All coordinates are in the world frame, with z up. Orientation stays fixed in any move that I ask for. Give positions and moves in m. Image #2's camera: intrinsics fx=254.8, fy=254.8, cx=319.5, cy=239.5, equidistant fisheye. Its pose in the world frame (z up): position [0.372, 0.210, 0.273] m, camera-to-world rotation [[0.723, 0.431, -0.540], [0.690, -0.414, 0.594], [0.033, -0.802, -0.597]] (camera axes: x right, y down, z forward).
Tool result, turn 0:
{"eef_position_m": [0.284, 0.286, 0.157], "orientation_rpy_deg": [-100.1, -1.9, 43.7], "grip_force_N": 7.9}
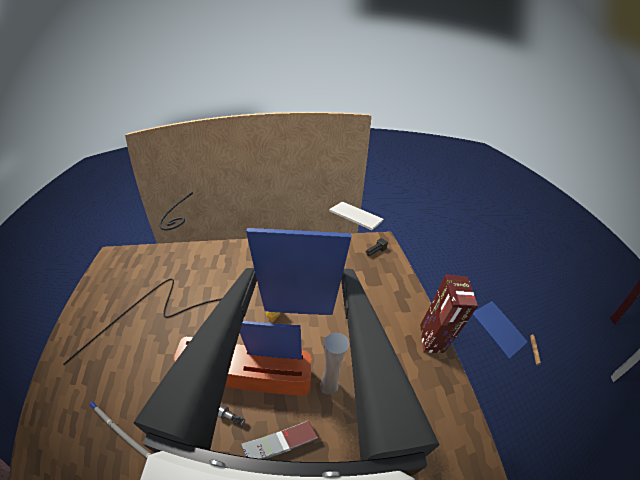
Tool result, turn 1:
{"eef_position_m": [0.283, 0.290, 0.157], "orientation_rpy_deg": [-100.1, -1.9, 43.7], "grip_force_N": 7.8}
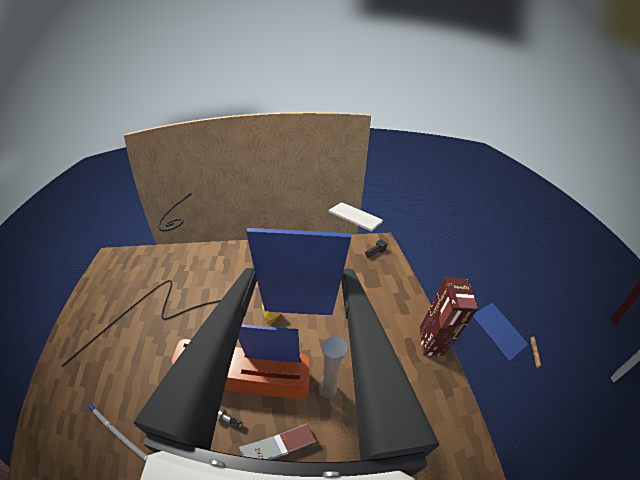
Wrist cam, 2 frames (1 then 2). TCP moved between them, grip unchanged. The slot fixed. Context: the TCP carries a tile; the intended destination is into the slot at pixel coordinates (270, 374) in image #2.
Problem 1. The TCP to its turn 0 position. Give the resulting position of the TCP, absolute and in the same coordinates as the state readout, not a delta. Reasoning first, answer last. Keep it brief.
Now at [0.283, 0.290, 0.157]
Move by [0.001, -0.004, 0.000]
x: 0.283 + 0.001 = 0.284
y: 0.290 - 0.004 = 0.286
z: 0.157 + 0.000 = 0.157
So: [0.284, 0.286, 0.157]
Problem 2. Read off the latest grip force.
7.8 N
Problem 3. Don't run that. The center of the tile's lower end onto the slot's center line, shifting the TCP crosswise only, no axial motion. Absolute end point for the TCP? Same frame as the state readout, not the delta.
[0.283, 0.250, 0.157]
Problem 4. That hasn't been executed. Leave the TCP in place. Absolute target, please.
[0.283, 0.290, 0.157]
